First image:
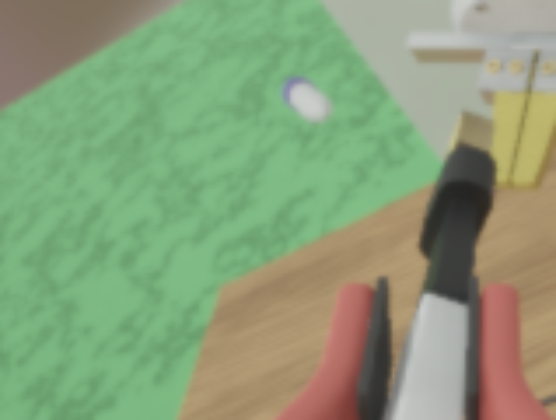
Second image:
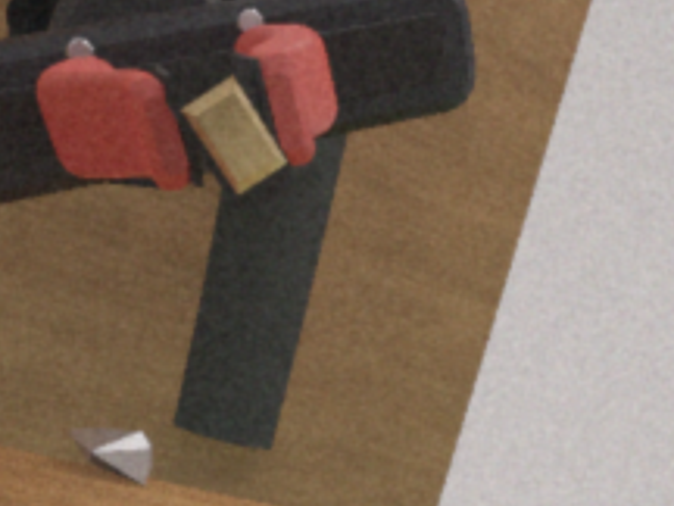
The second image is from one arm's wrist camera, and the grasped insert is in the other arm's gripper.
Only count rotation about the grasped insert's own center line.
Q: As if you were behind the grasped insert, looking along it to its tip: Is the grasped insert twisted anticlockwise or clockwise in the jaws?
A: Clockwise
